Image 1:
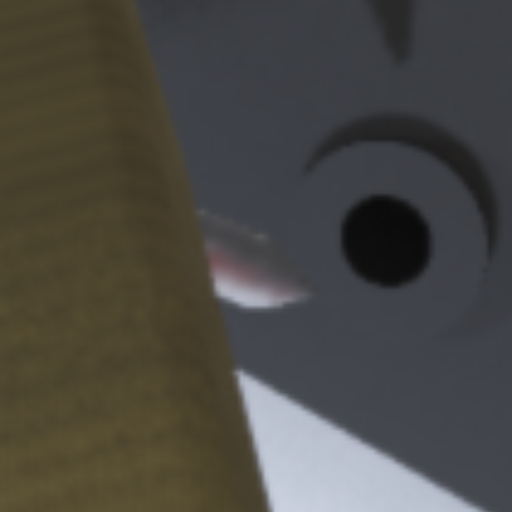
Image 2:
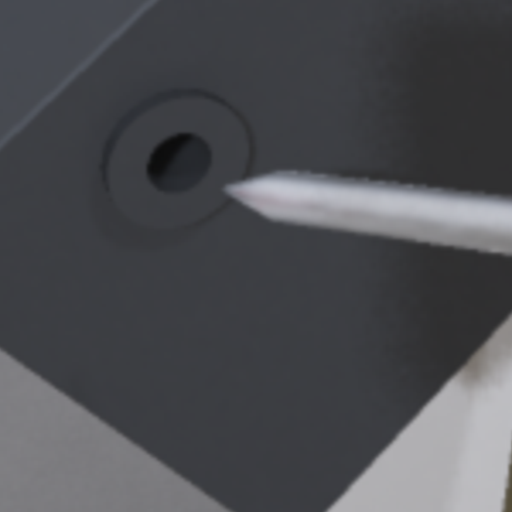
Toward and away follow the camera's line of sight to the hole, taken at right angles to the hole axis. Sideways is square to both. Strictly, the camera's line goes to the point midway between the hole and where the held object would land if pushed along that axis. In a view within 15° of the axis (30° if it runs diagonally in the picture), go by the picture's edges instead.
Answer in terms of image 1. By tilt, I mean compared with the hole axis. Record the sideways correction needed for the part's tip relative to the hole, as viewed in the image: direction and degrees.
Left, 22°

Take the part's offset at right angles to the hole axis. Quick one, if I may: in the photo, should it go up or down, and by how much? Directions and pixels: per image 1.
Up, 1.1 mm

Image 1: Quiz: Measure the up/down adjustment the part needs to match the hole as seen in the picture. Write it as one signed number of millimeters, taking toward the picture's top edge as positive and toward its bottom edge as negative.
+1.1 mm

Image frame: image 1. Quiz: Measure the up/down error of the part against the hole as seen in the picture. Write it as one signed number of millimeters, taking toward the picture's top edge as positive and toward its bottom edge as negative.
-1.1 mm

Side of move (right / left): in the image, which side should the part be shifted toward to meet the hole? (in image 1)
Right

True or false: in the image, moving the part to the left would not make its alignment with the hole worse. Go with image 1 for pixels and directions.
False

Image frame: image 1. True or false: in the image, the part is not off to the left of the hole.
False

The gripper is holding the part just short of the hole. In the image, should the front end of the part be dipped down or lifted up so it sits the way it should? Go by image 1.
up

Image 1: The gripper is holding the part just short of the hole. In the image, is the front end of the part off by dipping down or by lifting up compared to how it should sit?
down
